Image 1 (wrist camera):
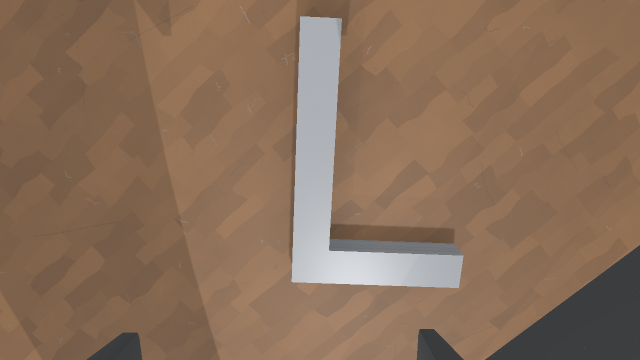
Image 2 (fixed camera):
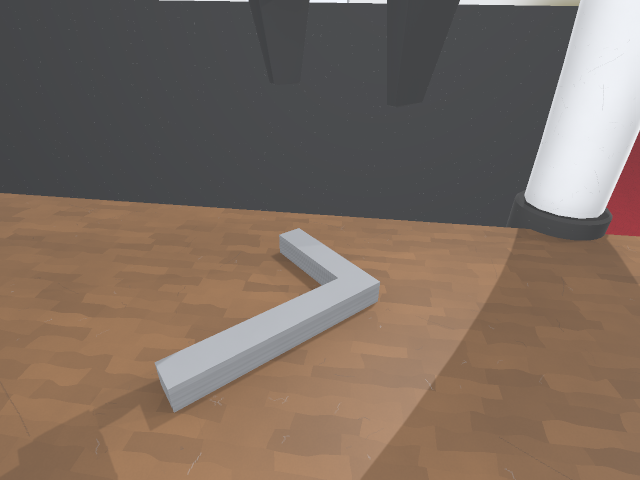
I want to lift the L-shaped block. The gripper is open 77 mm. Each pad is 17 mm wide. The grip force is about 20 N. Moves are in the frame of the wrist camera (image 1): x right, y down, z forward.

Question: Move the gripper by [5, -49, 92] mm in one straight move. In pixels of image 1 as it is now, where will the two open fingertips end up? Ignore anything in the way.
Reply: [229, 180] and [385, 179]

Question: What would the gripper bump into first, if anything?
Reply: Nothing

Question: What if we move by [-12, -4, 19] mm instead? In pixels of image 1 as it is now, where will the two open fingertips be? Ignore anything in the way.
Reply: [130, 321] and [368, 318]

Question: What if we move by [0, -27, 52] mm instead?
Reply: [196, 236] and [387, 234]

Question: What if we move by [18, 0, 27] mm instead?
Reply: [227, 325] and [451, 322]

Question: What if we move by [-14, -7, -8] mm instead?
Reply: [74, 344] and [368, 341]

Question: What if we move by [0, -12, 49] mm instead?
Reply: [193, 276] and [389, 274]

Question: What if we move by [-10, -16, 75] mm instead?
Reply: [188, 255] and [357, 253]
